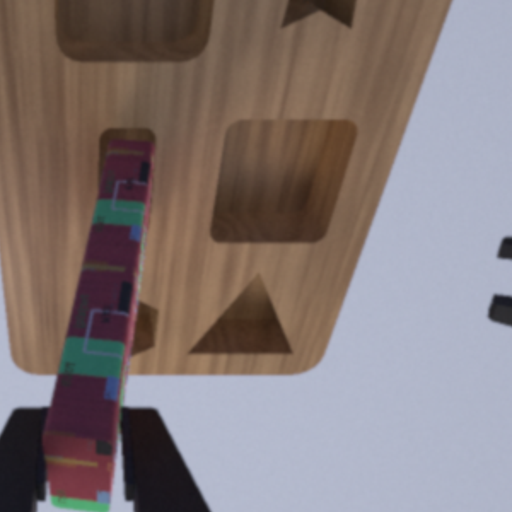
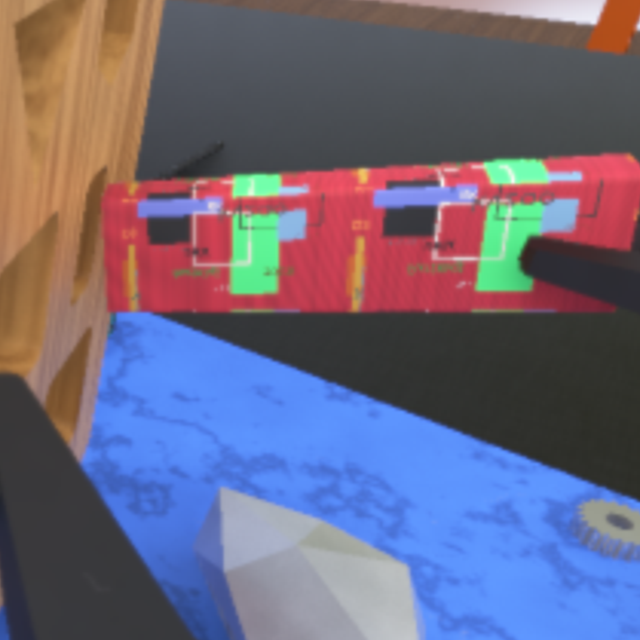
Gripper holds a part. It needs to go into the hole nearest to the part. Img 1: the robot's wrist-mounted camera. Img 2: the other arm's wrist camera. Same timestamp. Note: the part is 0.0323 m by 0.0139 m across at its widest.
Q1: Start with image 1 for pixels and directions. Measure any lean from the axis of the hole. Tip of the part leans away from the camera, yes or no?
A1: No
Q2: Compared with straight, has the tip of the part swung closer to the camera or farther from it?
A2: closer
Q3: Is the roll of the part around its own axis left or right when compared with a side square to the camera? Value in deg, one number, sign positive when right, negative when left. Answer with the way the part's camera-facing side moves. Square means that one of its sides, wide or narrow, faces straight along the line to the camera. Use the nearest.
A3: -6
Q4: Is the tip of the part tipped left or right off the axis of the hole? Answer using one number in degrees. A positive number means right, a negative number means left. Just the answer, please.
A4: 10
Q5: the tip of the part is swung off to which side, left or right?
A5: right
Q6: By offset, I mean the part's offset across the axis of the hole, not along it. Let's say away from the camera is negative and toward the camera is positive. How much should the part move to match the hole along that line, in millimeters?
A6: -1.5 mm
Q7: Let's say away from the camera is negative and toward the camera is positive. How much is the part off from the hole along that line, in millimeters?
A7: +1.5 mm
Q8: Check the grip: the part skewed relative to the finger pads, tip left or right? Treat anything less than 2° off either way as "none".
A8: right
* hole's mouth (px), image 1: (125, 186)
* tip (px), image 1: (129, 188)
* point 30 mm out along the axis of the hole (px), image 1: (130, 228)
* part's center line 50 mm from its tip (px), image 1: (110, 296)
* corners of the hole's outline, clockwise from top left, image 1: (99, 127), (157, 127), (148, 237), (97, 237)
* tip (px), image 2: (108, 248)
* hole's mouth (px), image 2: (88, 237)
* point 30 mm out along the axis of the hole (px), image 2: (205, 260)
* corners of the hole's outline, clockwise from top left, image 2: (108, 160), (89, 283), (69, 311), (87, 184)
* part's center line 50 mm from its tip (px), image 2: (323, 242)
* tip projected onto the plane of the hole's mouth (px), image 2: (86, 244)
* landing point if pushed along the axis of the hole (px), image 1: (128, 180)
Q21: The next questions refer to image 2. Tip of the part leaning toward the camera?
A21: Yes
